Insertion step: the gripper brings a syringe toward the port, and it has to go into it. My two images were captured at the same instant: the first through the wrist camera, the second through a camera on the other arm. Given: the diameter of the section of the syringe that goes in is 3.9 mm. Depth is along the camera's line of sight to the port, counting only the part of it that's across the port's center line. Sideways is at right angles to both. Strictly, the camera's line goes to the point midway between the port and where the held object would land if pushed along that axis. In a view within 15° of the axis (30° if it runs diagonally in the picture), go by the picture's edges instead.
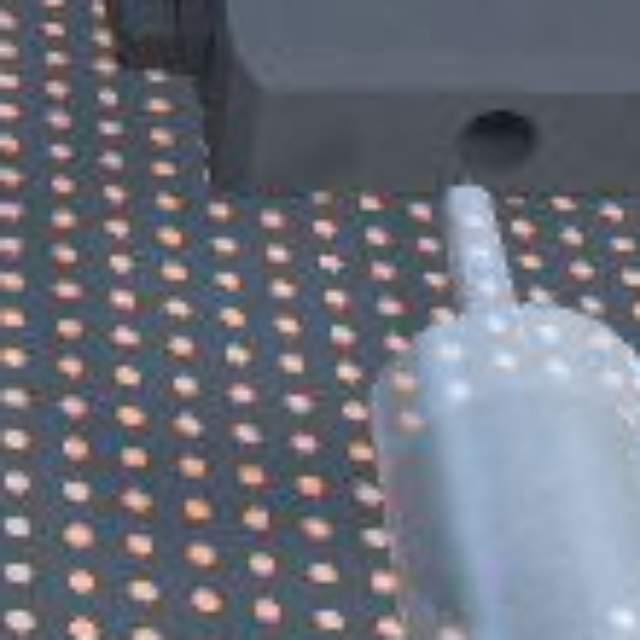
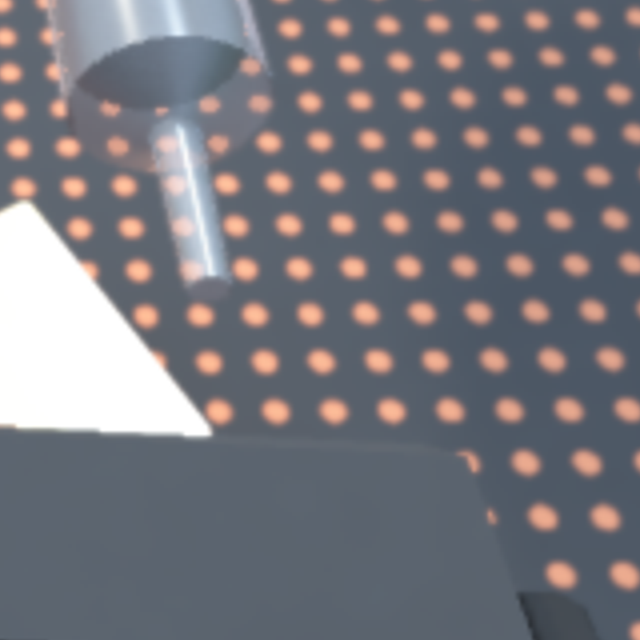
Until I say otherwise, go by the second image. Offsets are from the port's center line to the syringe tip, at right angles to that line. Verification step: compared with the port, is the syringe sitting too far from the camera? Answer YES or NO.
NO
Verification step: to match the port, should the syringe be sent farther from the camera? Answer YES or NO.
YES
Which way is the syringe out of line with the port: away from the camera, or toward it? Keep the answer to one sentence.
It is out of line toward the camera.
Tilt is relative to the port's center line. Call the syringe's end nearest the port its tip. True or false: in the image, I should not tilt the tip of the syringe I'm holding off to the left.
True
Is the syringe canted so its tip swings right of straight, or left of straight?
Left
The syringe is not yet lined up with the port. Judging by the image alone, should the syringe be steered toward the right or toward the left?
Toward the left
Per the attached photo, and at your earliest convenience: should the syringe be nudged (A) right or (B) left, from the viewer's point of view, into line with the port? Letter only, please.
B
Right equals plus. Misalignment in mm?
6 mm
